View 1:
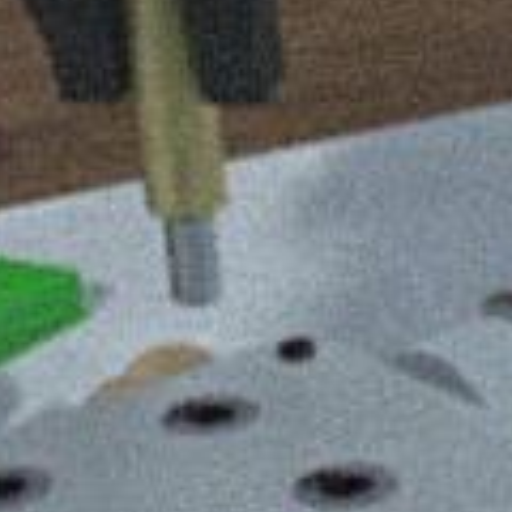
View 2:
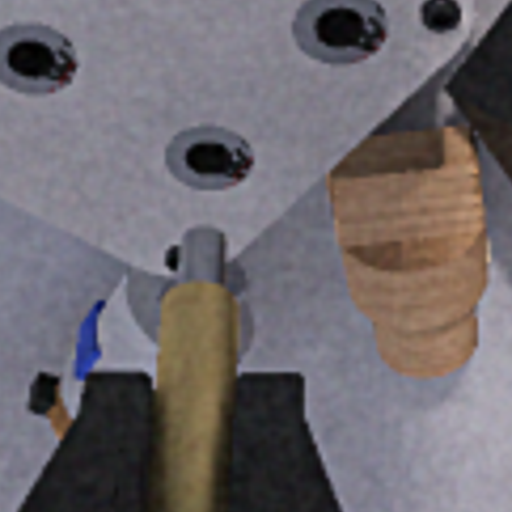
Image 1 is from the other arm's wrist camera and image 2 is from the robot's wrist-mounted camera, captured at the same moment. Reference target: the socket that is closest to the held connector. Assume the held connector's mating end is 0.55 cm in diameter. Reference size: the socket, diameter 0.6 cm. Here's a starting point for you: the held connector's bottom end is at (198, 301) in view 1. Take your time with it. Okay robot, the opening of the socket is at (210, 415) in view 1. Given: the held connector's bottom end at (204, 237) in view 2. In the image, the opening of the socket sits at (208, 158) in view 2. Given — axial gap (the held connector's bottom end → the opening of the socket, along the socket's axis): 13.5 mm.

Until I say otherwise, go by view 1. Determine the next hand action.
It's lined up and straight, so guide it straight in.
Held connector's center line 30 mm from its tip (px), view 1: (167, 31)
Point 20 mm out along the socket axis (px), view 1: (191, 244)
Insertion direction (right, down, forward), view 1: [0.05, 0.93, 0.36]
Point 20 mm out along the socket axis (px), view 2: (202, 277)
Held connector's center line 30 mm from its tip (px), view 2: (192, 444)
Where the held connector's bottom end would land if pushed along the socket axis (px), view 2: (208, 158)
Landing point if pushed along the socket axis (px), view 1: (210, 415)
